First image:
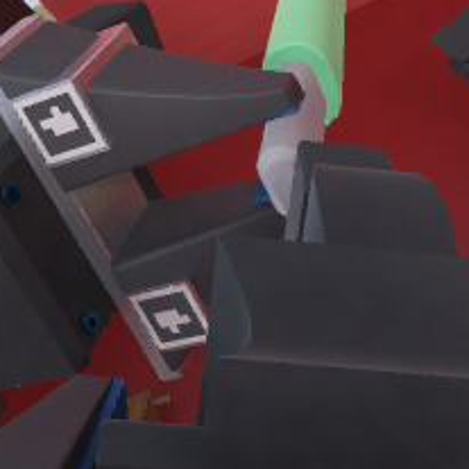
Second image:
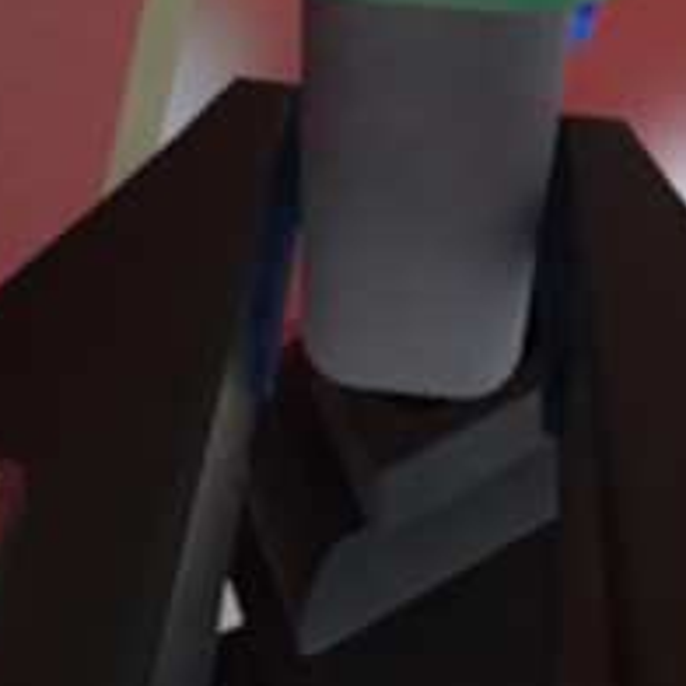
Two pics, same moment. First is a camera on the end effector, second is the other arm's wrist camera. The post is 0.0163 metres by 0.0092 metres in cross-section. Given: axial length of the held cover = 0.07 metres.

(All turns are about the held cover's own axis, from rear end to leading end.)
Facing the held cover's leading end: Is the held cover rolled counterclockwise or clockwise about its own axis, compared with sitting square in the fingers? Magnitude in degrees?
counterclockwise, 5.9 degrees
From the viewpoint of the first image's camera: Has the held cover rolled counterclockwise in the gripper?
no
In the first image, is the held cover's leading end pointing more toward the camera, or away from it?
away
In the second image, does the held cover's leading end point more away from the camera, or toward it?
toward
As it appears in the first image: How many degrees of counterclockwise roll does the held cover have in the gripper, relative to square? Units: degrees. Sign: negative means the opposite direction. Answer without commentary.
-5.9
